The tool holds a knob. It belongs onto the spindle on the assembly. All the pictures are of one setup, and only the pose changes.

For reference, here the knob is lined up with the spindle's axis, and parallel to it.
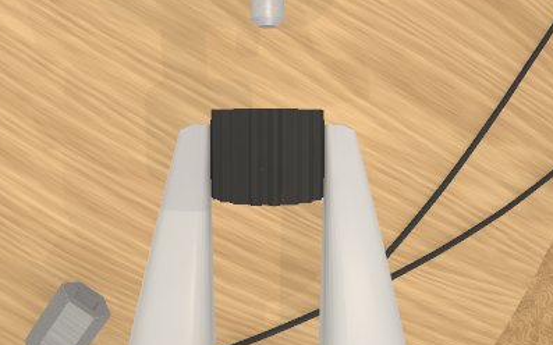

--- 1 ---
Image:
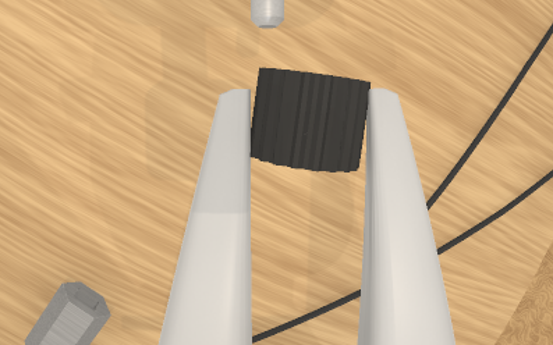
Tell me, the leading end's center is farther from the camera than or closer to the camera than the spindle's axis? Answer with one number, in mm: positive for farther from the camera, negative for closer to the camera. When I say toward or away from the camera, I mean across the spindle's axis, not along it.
-0.1
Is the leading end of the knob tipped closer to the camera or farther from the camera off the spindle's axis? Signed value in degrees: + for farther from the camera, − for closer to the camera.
-4
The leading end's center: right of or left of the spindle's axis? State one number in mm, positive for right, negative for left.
+11.9
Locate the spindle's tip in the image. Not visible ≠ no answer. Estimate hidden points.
(267, 26)
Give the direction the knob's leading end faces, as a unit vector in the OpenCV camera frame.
[0.13, -0.99, 0.04]
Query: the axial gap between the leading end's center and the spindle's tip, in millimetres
12.5

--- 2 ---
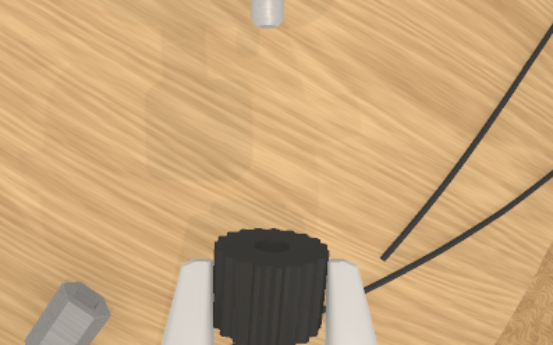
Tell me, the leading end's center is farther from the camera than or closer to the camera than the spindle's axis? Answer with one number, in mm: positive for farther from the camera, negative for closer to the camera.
-3.6
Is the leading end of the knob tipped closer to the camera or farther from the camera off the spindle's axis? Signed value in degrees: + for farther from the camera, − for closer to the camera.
-6
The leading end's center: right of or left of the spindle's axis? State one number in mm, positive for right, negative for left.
+1.2
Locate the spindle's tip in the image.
(267, 26)
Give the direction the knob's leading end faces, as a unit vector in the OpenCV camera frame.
[0.06, -1.00, 0.02]
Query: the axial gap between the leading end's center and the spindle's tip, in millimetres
54.9
